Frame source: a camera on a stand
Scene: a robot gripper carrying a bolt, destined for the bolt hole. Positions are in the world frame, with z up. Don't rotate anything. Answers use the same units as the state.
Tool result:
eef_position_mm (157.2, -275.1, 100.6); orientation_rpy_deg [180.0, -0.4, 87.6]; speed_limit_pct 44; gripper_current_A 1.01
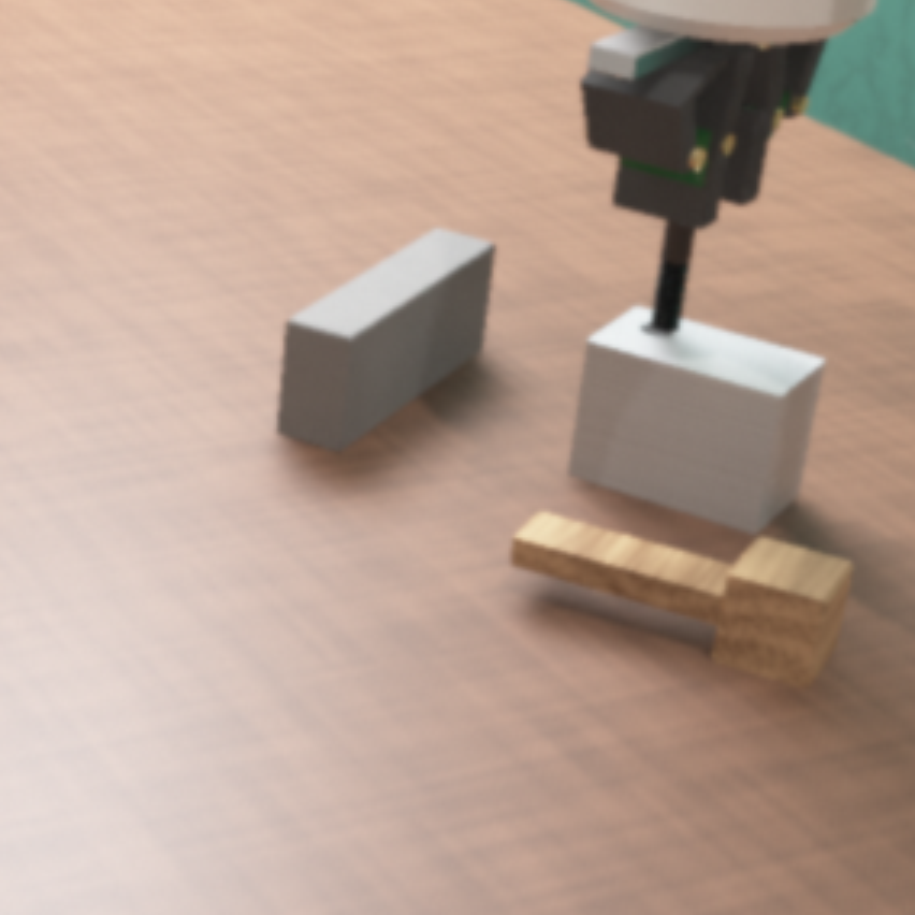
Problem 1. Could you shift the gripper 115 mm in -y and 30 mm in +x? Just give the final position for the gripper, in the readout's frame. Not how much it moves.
(187.2, -390.1, 100.6)
